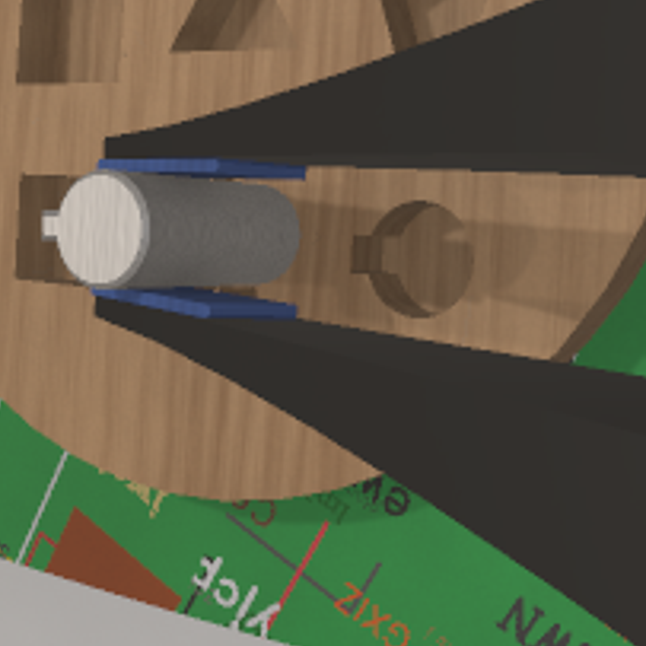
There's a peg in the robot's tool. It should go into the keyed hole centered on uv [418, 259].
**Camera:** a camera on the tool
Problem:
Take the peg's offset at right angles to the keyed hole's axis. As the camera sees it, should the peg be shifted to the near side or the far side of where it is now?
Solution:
the near side
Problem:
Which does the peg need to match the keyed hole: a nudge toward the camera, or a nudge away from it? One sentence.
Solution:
It needs a nudge toward the camera.
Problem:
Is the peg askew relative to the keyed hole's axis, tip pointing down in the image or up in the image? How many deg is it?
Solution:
0.0°
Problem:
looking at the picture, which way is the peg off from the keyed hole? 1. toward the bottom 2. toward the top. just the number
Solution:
2
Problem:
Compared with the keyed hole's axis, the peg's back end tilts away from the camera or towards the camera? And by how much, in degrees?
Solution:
0.0°
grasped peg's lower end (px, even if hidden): (259, 234)
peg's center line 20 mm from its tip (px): (175, 231)
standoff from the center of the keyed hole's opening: 2.7 mm
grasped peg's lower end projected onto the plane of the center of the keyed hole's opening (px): (269, 234)
